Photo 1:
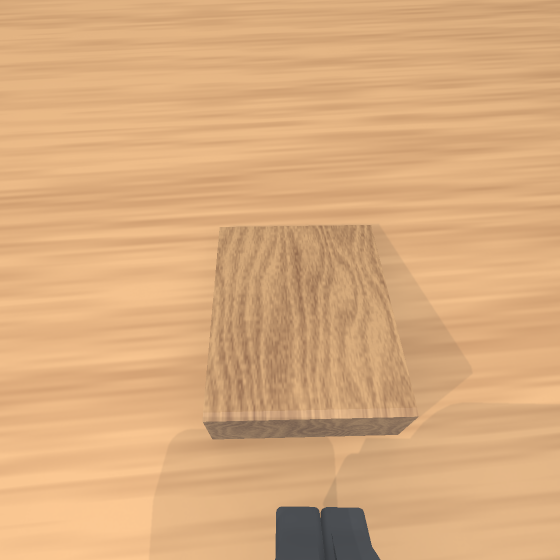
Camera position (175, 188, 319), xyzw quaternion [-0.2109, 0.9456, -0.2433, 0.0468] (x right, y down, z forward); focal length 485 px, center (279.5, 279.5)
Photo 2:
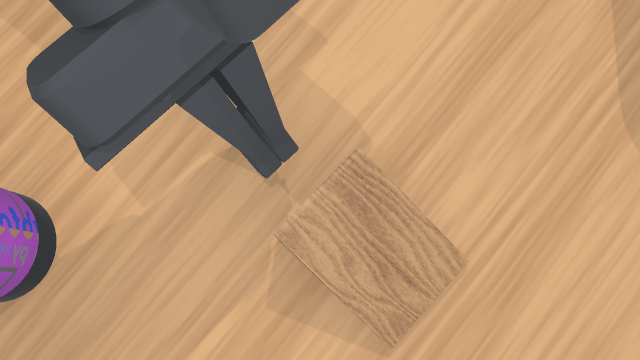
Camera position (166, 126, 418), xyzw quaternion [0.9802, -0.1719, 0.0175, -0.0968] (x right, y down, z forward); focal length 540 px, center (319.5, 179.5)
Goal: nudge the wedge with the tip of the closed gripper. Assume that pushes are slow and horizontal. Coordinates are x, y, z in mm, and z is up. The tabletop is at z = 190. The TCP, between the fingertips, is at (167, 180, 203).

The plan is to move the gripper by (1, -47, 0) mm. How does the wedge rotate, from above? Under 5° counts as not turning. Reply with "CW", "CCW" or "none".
CCW

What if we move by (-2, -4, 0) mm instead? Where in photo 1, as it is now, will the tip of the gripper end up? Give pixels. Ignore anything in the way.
(335, 510)

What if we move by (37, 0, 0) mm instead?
(168, 447)

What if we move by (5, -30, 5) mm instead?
(352, 382)

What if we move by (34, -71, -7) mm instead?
(305, 235)
